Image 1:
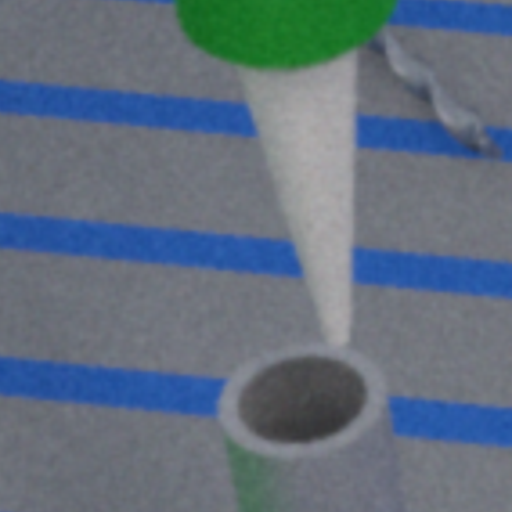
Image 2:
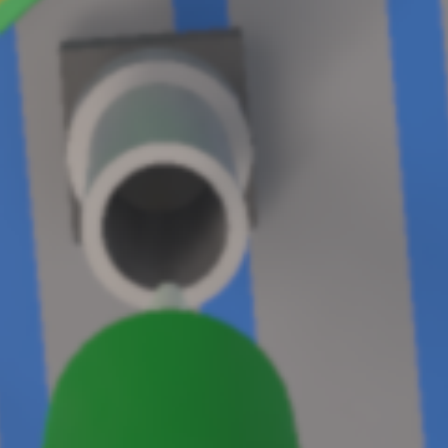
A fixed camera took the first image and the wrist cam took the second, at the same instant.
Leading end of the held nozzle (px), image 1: x=337, y=338
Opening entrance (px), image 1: x=302, y=399
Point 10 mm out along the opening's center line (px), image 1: x=283, y=302
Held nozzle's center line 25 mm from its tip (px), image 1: x=299, y=81
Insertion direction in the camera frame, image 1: [0.08, 0.72, 0.69]
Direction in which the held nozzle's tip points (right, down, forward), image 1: [0.05, 0.71, 0.70]
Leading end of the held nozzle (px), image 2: x=168, y=295
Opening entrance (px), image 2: x=164, y=227
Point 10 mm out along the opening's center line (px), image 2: x=166, y=255
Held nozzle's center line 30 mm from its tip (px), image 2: x=170, y=423
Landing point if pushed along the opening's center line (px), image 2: x=167, y=275
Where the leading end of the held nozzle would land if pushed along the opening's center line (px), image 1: x=349, y=401
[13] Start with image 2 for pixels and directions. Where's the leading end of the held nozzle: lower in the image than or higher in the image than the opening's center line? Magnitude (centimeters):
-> Lower, 0.38 cm
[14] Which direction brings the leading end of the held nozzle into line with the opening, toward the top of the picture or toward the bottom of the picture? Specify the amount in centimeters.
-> Up, 0.38 cm
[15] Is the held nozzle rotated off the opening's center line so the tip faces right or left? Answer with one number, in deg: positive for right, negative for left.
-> 1
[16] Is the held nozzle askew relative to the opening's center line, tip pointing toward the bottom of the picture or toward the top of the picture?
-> Up
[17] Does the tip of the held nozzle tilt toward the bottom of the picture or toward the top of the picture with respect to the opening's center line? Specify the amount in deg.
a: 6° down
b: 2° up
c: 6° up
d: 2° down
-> b
